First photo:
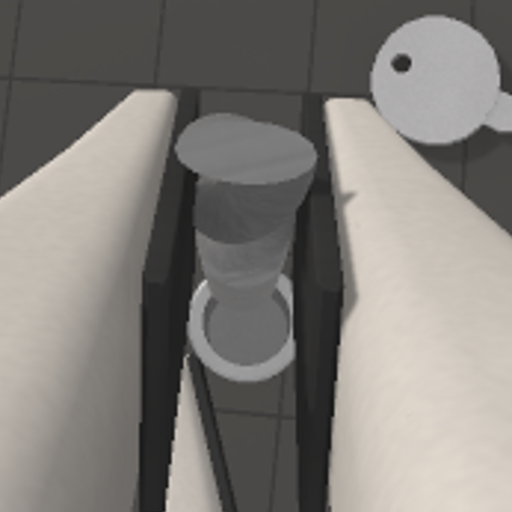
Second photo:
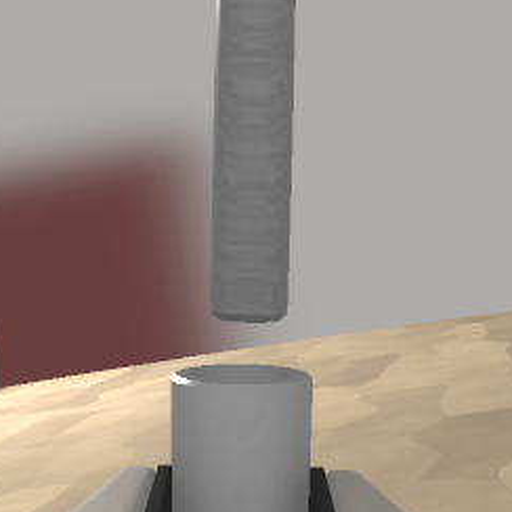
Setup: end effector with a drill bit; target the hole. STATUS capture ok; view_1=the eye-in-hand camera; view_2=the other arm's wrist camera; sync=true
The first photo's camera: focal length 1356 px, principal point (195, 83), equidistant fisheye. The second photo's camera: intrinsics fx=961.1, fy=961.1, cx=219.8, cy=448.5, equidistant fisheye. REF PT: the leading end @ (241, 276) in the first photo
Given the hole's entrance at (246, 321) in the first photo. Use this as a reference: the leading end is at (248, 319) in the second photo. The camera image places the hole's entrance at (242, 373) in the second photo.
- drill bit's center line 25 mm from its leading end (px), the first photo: (242, 251)
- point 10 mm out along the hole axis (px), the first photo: (246, 316)
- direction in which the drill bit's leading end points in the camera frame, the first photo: [0.03, 0.23, 0.97]
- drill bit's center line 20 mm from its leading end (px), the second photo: (253, 109)
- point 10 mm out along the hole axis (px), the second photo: (243, 263)
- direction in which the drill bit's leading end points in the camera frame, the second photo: [-0.02, 0.97, 0.23]
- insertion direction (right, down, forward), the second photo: [-0.01, 0.97, 0.23]
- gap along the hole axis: 4.5 mm
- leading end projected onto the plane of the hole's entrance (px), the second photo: (247, 366)
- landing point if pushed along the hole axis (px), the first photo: (242, 280)
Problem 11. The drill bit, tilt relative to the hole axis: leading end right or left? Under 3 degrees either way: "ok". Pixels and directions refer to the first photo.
ok
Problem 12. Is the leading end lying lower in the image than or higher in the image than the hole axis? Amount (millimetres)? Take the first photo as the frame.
4.4 mm higher
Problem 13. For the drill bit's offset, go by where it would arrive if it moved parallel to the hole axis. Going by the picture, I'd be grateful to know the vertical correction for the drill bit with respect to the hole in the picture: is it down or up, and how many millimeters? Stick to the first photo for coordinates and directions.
Down, 4.4 mm
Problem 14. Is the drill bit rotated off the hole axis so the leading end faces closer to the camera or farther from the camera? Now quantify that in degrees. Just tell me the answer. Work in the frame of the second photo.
0 degrees
